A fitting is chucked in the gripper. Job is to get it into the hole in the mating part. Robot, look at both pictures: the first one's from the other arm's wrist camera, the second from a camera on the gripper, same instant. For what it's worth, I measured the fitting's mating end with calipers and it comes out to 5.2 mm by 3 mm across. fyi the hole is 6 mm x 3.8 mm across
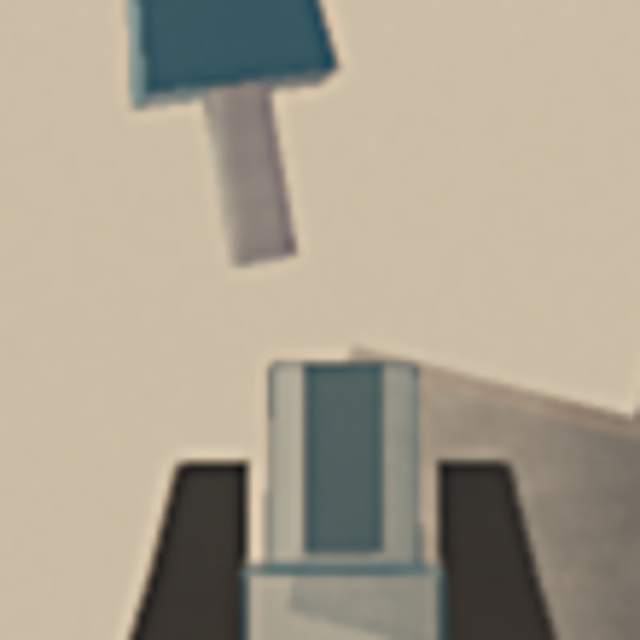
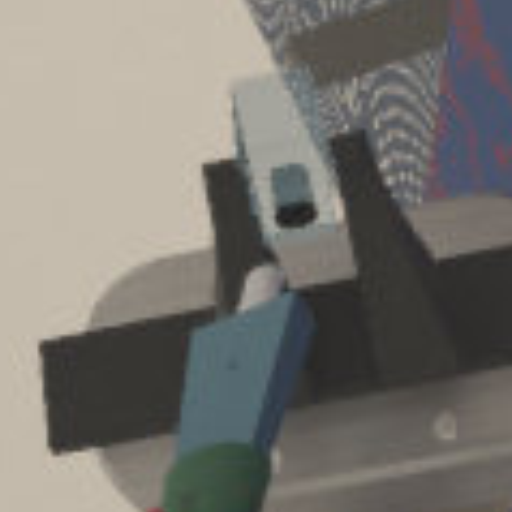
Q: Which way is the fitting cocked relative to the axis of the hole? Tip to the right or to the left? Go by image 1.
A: Right
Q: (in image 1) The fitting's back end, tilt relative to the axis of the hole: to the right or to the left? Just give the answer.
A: Left
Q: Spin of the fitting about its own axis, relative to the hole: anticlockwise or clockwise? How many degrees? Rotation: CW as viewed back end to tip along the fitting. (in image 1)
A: Can't tell exactly from this view: probably between 6° anticlockwise and 37° anticlockwise. I'd look again from closer, or from another side.
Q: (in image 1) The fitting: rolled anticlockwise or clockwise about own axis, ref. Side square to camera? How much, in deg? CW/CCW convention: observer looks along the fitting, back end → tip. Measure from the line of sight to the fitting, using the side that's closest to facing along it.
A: Unclear from this view: probably between 4° clockwise and 35° anticlockwise. I'd look again from closer, or from another side.
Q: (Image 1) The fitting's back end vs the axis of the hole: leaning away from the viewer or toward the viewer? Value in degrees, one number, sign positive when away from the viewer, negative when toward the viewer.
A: +1
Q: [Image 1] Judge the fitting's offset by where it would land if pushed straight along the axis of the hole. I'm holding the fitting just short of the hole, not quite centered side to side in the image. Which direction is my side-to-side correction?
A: Rightward.
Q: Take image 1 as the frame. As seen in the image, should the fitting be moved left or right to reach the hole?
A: Right
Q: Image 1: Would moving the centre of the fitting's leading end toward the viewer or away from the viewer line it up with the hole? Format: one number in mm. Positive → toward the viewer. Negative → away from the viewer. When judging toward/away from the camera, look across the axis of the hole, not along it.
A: -4
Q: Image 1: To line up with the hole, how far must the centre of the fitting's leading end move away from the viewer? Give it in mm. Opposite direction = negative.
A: +4
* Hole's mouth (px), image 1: (343,363)
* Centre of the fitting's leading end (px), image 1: (263,262)
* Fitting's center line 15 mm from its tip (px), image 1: (231,59)
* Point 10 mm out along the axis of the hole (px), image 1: (343,222)
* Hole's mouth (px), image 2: (296,215)
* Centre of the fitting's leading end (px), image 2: (265,275)
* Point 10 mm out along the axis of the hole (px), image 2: (302,250)
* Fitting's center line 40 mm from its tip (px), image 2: (220,465)
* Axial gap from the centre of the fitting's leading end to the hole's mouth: 7 mm
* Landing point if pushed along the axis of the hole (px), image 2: (262,251)
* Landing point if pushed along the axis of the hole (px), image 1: (262,361)
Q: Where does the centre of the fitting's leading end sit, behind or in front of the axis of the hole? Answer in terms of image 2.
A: Behind
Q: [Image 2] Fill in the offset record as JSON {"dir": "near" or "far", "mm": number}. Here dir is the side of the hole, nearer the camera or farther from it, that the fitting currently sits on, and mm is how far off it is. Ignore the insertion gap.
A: {"dir": "far", "mm": 5}
